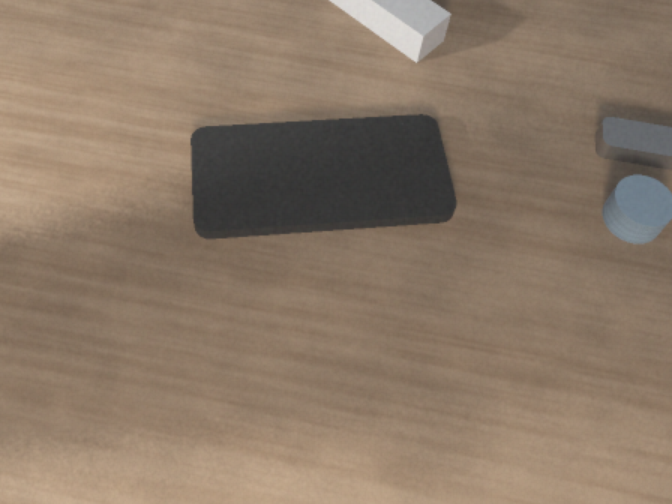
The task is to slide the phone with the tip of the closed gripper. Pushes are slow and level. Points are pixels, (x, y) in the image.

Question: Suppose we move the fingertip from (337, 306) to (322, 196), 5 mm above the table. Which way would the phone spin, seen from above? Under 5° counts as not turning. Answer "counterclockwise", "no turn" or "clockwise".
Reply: no turn
